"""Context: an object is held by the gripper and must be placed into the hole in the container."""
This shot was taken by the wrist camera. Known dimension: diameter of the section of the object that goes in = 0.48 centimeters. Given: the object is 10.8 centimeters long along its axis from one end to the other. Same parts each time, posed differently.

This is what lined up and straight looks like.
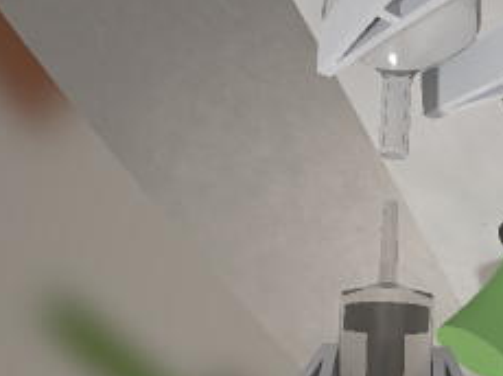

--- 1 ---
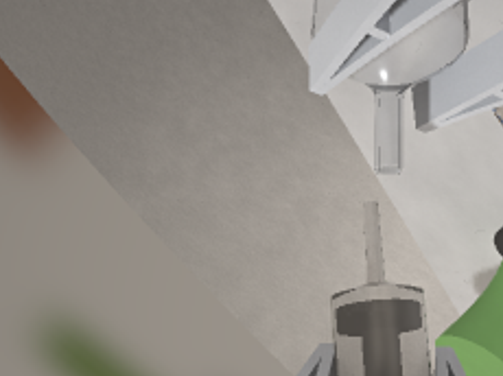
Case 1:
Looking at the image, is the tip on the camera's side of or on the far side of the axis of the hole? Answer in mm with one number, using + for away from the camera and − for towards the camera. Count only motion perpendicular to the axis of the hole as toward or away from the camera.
0

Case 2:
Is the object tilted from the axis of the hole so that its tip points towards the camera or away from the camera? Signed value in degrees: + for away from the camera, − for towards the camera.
2

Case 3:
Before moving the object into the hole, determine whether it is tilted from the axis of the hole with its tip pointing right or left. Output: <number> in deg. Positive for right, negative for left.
-4

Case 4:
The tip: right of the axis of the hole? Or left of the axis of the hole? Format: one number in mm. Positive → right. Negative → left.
-5
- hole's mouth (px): (388, 170)

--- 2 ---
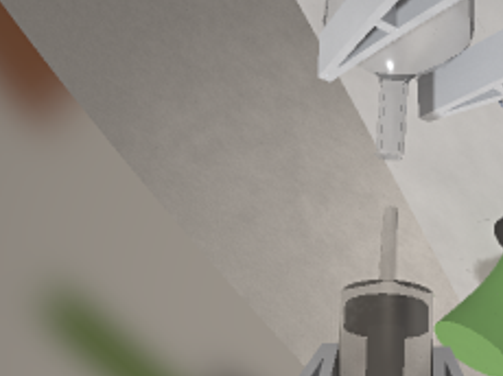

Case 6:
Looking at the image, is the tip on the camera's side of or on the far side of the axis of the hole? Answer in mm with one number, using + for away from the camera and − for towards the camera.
-1

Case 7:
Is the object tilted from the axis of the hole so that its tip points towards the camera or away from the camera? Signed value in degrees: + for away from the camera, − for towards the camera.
10

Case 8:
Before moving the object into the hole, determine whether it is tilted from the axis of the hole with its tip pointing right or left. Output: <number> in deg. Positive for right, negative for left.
0

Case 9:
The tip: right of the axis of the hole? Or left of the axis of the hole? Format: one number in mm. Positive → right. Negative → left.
1
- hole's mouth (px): (389, 156)

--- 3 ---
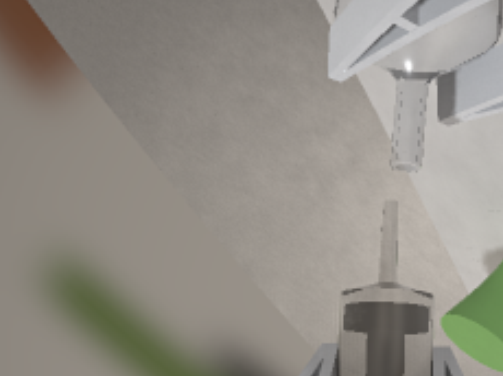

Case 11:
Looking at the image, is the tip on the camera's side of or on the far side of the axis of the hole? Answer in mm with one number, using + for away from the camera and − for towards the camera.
7

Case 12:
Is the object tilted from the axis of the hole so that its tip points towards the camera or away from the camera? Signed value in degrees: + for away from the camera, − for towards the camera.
3

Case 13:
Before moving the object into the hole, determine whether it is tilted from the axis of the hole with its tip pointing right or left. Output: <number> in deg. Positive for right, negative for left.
-2

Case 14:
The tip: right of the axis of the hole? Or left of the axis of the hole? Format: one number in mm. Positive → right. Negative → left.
-3
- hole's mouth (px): (405, 168)

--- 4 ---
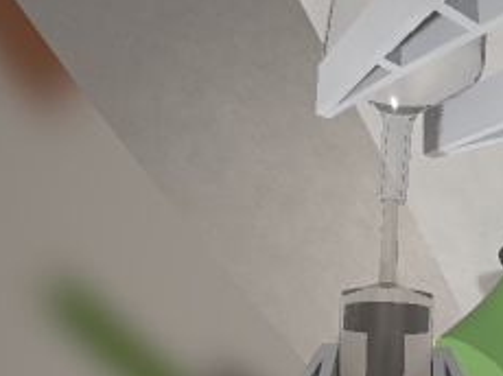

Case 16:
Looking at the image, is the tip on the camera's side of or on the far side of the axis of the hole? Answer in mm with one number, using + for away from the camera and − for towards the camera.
-1

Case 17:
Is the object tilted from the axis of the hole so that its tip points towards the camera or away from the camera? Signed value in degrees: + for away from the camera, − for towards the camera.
1

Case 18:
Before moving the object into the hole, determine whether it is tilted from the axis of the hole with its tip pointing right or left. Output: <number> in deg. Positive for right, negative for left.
-2
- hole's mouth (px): (391, 201)

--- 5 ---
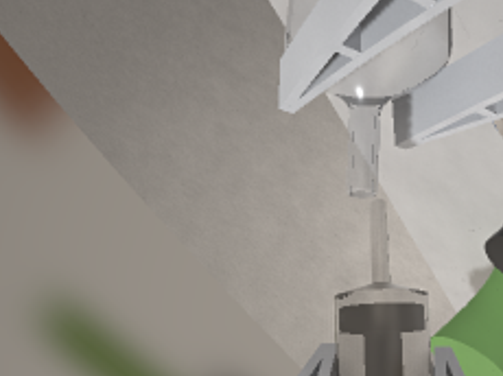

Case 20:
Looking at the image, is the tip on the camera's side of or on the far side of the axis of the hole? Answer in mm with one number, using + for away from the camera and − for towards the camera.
4

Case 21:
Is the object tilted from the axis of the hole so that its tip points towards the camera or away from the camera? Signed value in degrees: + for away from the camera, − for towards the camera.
-1

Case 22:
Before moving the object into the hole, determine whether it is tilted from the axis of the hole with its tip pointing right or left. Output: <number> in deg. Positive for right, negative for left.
-3

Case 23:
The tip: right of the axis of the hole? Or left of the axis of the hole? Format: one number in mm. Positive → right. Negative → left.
4
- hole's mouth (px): (361, 194)

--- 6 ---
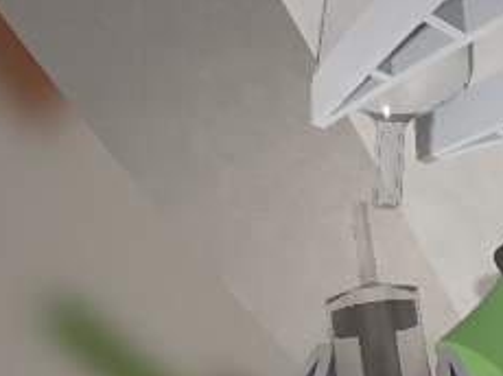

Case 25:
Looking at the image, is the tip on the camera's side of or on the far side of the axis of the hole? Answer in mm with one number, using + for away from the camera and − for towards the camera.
-6

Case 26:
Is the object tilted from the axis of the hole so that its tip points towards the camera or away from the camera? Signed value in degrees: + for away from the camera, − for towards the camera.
1

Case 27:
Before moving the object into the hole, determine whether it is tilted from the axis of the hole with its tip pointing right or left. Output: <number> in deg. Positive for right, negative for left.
-10

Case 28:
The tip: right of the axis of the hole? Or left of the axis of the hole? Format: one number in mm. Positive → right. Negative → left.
-8
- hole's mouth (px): (386, 206)
